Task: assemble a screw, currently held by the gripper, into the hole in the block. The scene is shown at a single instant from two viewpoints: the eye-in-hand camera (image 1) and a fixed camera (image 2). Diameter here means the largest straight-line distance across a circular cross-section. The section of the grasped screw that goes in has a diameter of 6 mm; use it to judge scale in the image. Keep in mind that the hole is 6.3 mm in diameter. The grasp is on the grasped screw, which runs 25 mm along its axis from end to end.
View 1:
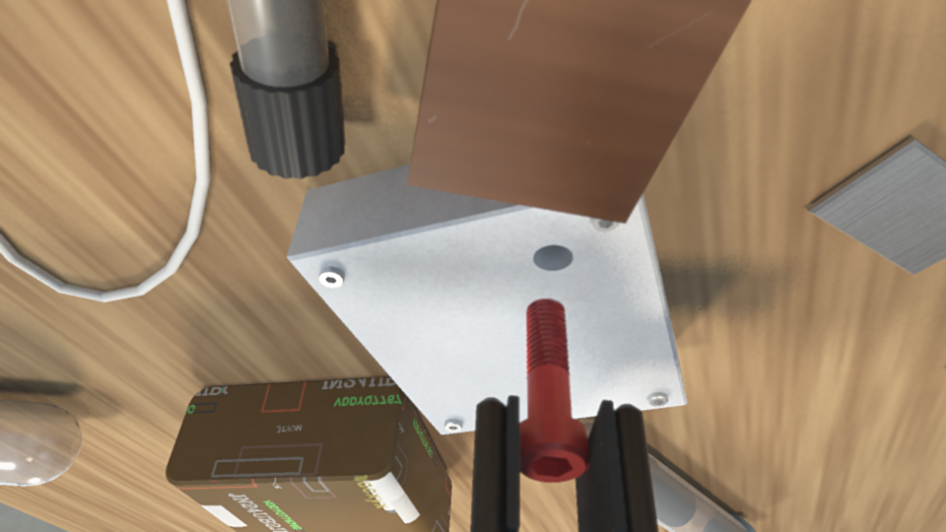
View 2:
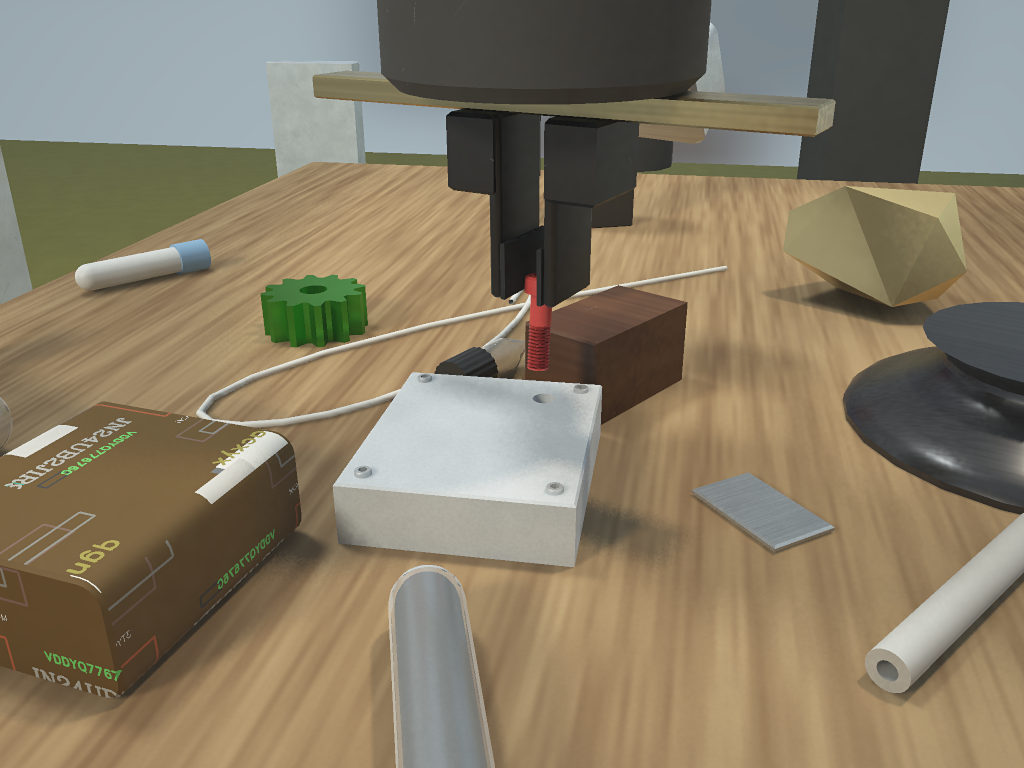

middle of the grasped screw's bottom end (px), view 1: (545, 310)
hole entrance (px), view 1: (553, 258)
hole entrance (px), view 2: (544, 398)
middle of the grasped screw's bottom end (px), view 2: (537, 367)
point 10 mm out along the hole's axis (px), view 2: (544, 365)
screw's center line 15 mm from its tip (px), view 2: (540, 314)
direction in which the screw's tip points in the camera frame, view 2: [-0.04, 0.95, 0.32]
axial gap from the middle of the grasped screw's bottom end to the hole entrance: 9.3 mm
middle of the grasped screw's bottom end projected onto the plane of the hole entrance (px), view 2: (537, 399)
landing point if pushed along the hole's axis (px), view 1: (543, 263)
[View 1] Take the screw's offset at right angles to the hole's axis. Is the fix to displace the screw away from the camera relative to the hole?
No
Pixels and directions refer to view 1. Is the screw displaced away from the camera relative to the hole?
Yes
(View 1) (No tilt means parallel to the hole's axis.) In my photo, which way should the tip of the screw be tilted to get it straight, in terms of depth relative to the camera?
Toward the camera
